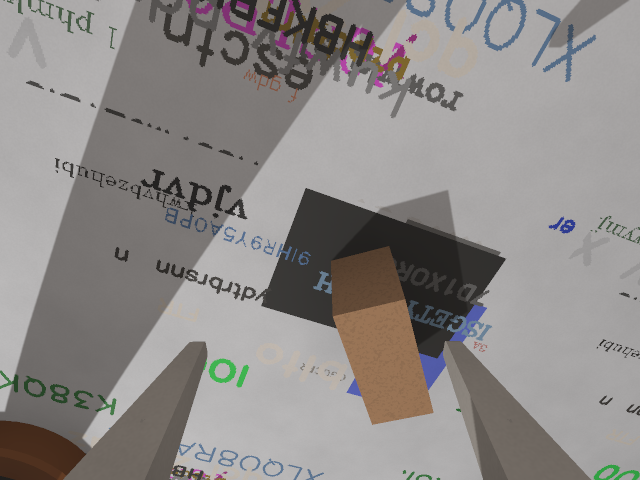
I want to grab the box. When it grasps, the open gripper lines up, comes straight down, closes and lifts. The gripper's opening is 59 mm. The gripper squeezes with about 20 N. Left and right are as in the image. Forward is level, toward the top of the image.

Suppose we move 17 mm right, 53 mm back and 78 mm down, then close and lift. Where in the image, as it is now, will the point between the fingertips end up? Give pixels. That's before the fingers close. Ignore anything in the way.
(359, 316)

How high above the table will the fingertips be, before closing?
10 mm

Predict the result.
It's held firmly, and lifts cleanly.
